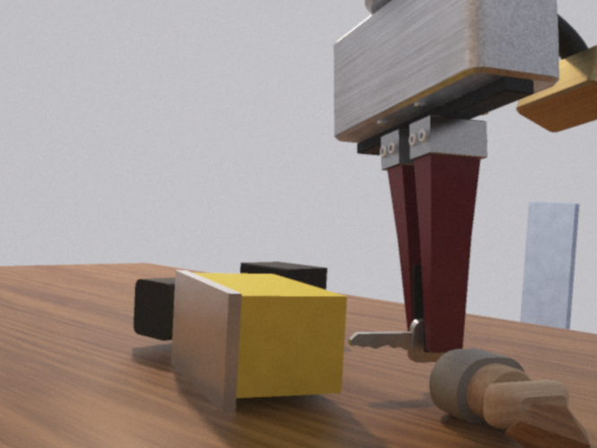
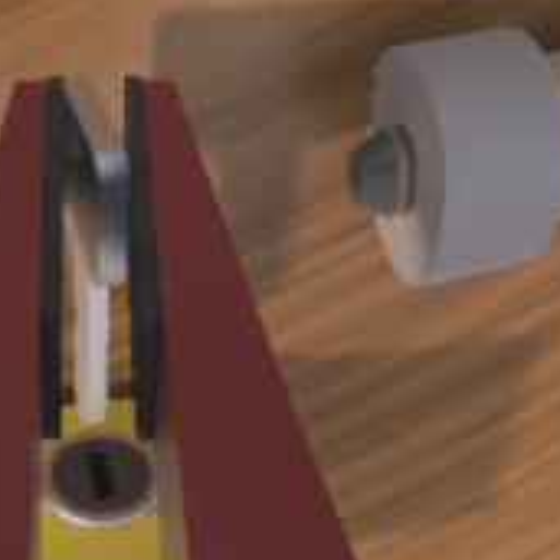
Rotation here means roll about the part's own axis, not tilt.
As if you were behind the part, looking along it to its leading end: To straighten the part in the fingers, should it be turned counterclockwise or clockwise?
Clockwise
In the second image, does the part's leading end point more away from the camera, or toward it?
Away
